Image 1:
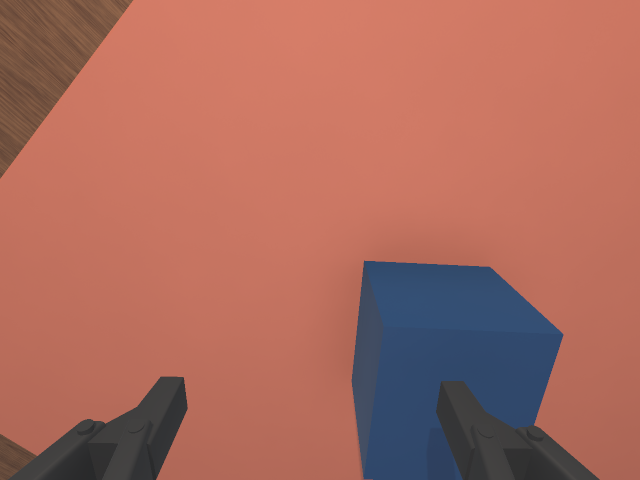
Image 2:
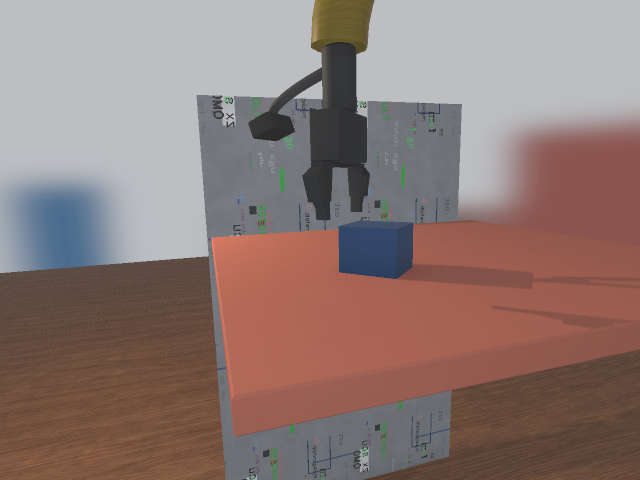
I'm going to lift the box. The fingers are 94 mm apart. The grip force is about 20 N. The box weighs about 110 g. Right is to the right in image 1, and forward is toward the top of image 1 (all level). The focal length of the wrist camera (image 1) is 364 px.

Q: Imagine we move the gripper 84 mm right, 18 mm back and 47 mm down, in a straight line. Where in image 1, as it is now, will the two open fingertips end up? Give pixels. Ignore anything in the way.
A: [386, 353] and [569, 356]

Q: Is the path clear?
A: No.

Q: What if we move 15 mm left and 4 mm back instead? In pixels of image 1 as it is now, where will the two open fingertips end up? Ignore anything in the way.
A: [148, 403] and [398, 406]

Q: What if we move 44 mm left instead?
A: [66, 393] and [320, 397]
